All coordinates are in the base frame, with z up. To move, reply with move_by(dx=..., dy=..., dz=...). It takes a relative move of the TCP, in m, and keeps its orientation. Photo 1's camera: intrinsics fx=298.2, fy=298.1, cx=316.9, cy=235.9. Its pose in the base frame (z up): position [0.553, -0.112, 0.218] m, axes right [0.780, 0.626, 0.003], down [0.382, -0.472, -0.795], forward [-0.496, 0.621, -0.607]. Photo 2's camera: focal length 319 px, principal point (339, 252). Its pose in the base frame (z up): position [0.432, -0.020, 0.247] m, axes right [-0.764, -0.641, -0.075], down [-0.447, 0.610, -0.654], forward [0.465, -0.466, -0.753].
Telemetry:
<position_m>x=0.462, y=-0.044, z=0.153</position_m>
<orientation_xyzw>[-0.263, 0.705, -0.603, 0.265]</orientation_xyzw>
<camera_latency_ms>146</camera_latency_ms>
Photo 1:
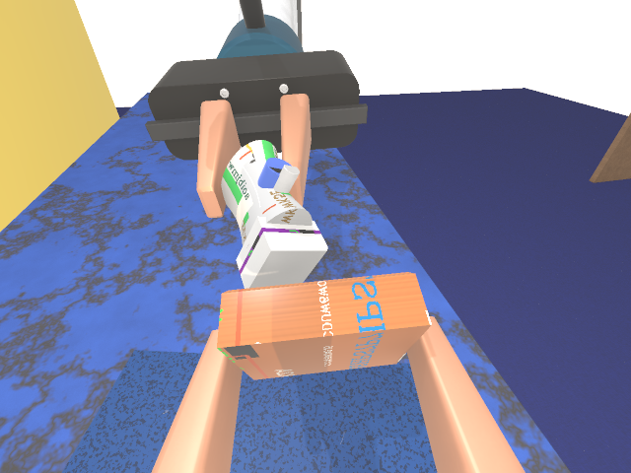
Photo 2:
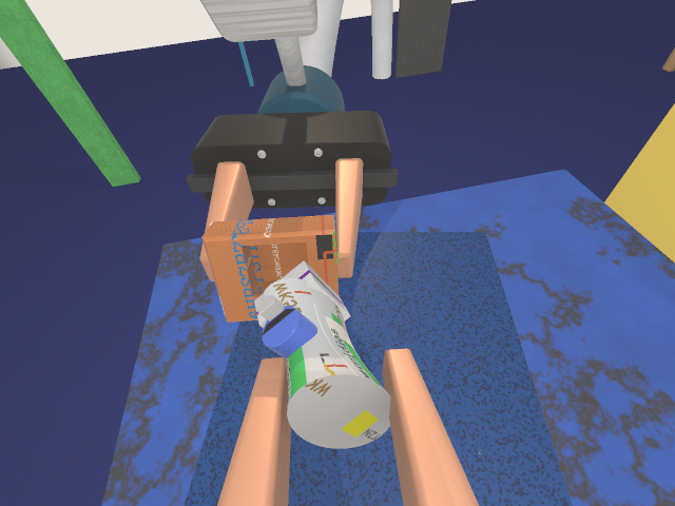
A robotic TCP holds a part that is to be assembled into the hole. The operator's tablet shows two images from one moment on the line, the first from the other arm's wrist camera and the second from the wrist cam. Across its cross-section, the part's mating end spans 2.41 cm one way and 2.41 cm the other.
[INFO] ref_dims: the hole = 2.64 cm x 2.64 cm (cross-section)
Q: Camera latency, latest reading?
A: 146 ms
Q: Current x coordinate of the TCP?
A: 0.462
